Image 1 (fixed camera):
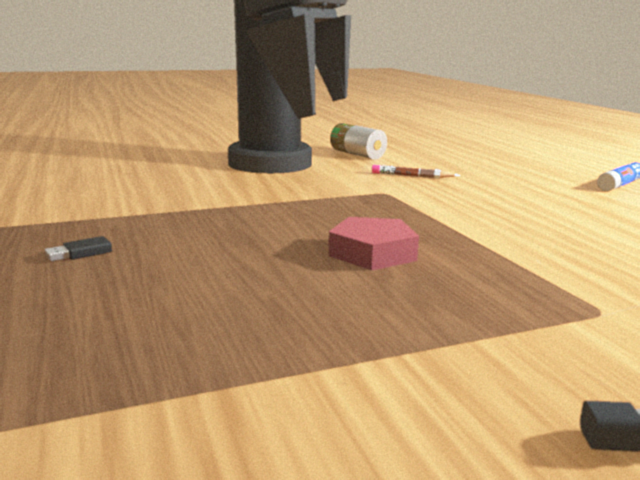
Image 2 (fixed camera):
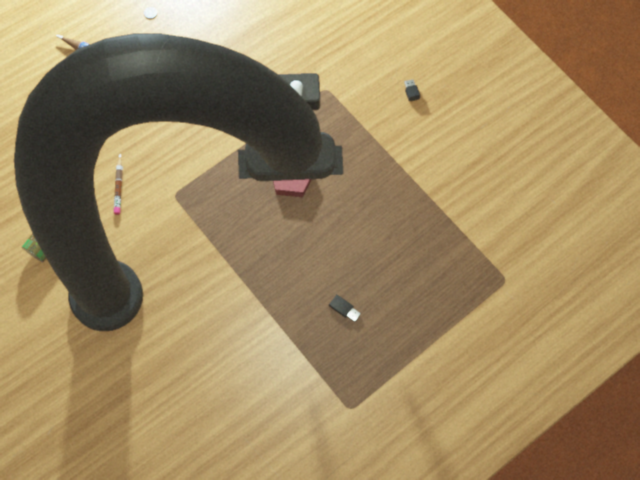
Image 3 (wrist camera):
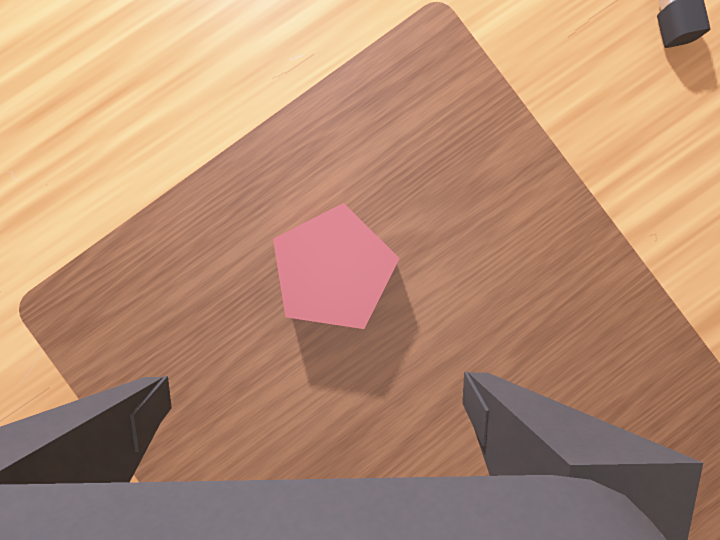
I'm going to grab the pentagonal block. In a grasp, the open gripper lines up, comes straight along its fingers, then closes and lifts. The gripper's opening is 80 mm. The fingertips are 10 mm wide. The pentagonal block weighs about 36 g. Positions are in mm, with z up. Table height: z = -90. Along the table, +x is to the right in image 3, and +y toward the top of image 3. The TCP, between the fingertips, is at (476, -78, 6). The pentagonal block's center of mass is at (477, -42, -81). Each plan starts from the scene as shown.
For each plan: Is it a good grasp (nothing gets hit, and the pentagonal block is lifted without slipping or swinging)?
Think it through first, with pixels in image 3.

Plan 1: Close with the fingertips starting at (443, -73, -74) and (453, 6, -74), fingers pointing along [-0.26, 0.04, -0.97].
Open fingertips: (258, 336) and (283, 165)
Their height above the table: 16 mm
Way in: clear.
The fingers overlap it by 3 mm from their tips.
They only catch its edge, so the first finger pushes it aside.
Answer: No

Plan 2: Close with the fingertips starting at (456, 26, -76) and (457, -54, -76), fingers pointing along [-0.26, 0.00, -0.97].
Open fingertips: (289, 124) and (291, 294)
Their height above the table: 14 mm
Way in: a finger hits the pentagonal block at (302, 295).
Answer: No

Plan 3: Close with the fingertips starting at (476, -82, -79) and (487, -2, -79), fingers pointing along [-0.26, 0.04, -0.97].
Open fingertips: (332, 352) and (355, 185)
Their height above the table: 11 mm
Way in: clear.
The fingers overlap it by 8 mm from their tips.
Width at the pads: 56 mm
Once gripped, the pads press on it head-on.
Weight: about 36 g
Center of mass: (334, 269)
The pads can hold that.
Answer: Yes
